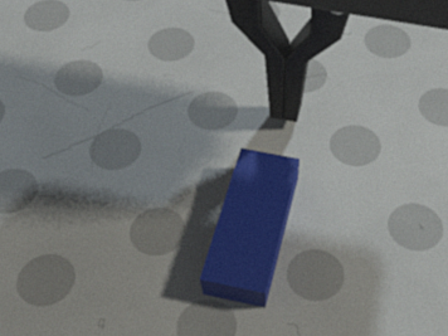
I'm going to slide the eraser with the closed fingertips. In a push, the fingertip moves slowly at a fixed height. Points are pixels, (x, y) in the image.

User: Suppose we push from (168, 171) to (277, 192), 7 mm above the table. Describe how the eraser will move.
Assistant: It slides, and turns clockwise by about 40° (seen from above).
